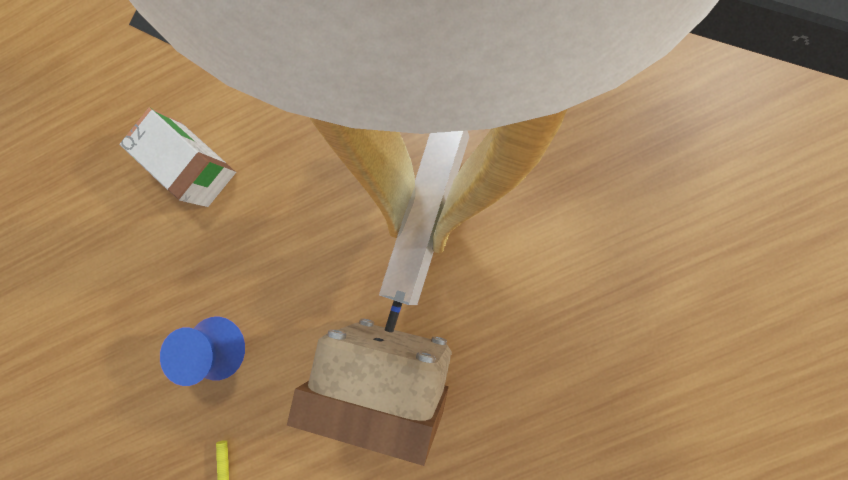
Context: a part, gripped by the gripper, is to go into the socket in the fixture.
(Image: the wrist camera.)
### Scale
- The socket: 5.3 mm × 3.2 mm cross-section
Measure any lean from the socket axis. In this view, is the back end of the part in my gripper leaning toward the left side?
No
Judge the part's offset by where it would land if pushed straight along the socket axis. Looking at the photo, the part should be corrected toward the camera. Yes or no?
Yes
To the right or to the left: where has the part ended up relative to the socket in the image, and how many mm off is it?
To the right, 3 mm
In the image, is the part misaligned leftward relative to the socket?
No
